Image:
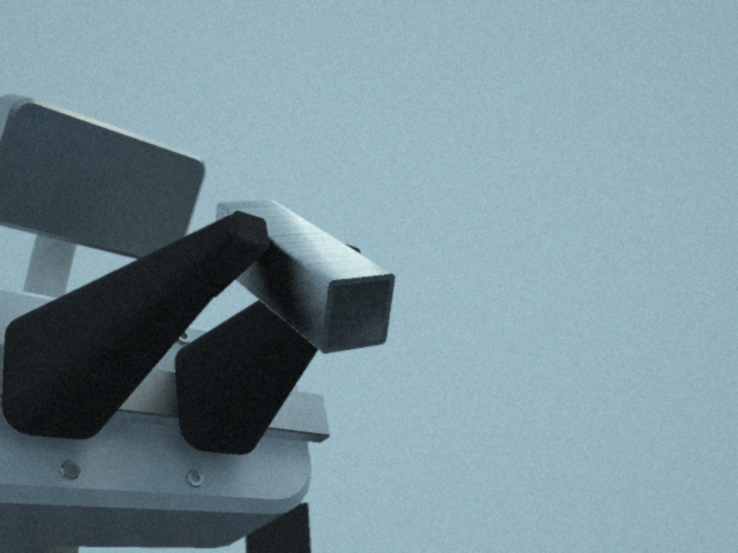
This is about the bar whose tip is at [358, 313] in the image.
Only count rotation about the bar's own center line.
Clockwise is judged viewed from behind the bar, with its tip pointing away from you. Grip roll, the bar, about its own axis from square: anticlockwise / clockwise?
clockwise
